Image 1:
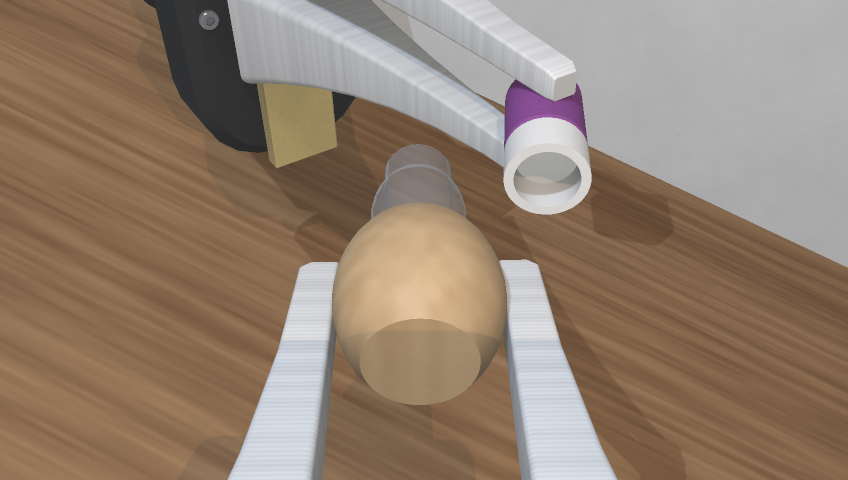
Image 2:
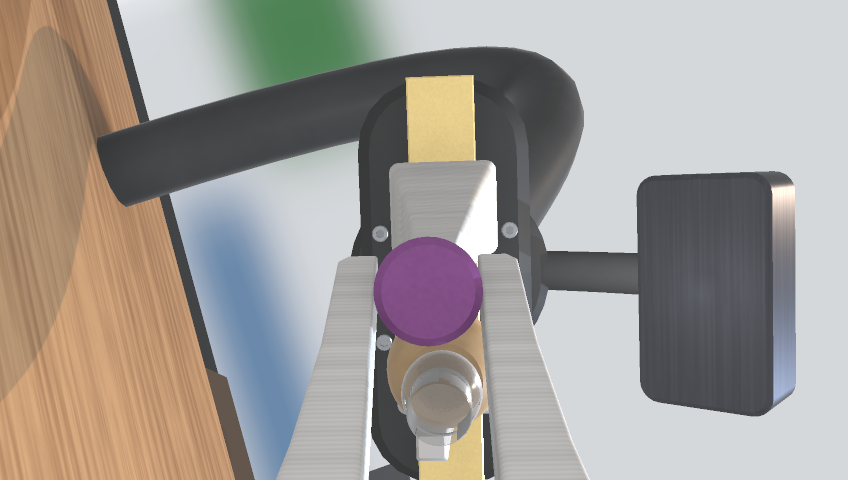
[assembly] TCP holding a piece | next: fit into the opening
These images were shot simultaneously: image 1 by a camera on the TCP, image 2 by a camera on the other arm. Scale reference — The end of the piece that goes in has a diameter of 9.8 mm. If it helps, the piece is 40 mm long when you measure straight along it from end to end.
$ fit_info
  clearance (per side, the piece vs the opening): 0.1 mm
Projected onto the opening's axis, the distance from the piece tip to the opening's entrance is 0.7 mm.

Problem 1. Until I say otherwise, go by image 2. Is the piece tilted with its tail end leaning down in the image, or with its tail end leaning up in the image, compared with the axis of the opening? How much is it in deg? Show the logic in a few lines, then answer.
Tip at (439, 414)
30 mm back along its center line: (444, 366)
If it were straight, that would be at (436, 382)
The difference has a component of 16.2 px up in the image
At about 5.45 px/mm, that's 16.2 / 5.45 = 3.0 mm
Its tail end leans asin(3.0 / 30) = 6° that way, so its tip points down in the image
=> 6° up
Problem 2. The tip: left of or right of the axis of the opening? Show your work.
Tip at (439, 414), opening at (428, 283)
Gap along the axis ≈ 0.7 mm
Pushed straight in, it lands at (439, 415)
Its miss has a component of 11.2 px right
Scale that way ≈ 6.8 px/mm
Offset = 11.2 / 6.8 = 1.6 mm
=> Right
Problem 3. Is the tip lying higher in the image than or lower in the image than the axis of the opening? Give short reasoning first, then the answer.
Tip at (439, 414), opening at (428, 283)
Gap along the axis ≈ 0.7 mm
Pushed straight in, it lands at (439, 415)
Its miss has a component of 132.0 px down in the image
Scale that way ≈ 6.81 px/mm
Offset = 132.0 / 6.81 = 19.4 mm
=> Lower
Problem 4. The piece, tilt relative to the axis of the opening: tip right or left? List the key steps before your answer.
Tip at (439, 414)
30 mm back along its center line: (444, 366)
If it were straight, that would be at (436, 382)
The difference has a component of 8.0 px right
At about 5.44 px/mm, that's 8.0 / 5.44 = 1.5 mm
Its tail end leans asin(1.5 / 30) = 3° that way, so its tip points left
=> Left
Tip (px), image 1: (418, 171)
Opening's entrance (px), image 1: (547, 180)
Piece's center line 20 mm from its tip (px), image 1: (418, 251)
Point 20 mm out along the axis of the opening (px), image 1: (551, 268)
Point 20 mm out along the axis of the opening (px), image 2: (428, 279)
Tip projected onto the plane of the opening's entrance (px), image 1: (418, 168)
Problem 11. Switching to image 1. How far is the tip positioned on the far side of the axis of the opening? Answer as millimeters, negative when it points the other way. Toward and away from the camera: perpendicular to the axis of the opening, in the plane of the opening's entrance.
-0.9
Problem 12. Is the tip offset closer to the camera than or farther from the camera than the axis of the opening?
Closer
